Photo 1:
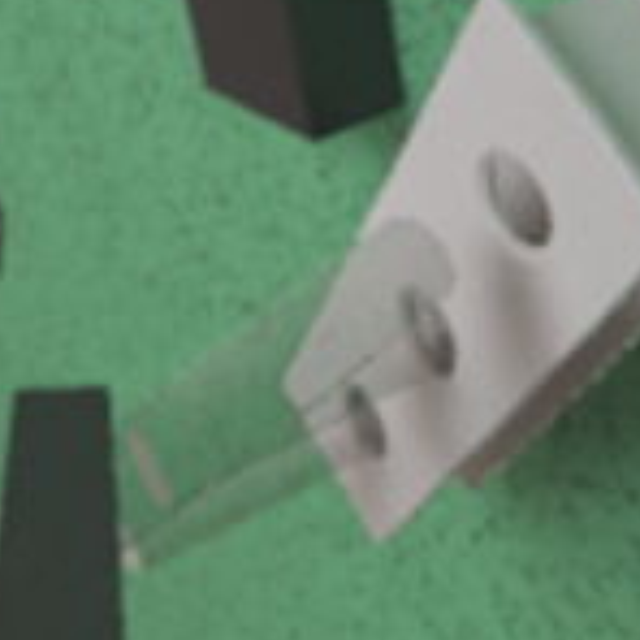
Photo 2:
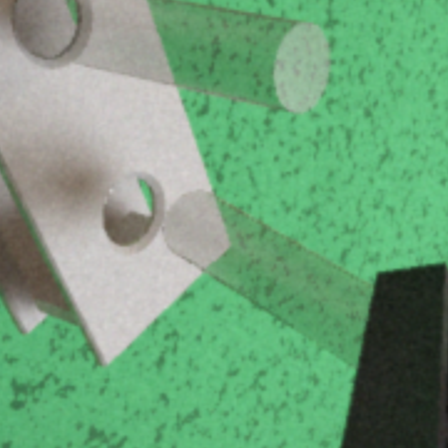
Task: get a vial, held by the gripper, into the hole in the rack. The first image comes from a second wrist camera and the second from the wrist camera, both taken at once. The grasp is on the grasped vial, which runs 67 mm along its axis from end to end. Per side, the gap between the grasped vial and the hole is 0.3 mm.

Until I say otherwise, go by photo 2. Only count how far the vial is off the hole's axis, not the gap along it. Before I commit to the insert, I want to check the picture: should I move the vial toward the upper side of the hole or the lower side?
Move it toward the lower side in the picture.

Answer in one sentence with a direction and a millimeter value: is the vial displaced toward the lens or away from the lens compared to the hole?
It is displaced 1.4 mm toward the lens.

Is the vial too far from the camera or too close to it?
Too close to the camera, by 1.4 mm.

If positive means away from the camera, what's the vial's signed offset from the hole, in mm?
-1.4 mm

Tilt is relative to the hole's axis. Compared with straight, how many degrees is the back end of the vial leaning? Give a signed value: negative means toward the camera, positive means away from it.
-5.3°

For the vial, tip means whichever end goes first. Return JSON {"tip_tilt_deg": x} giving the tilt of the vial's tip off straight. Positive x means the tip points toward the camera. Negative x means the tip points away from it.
{"tip_tilt_deg": -5.3}

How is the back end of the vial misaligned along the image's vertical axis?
Tilted down
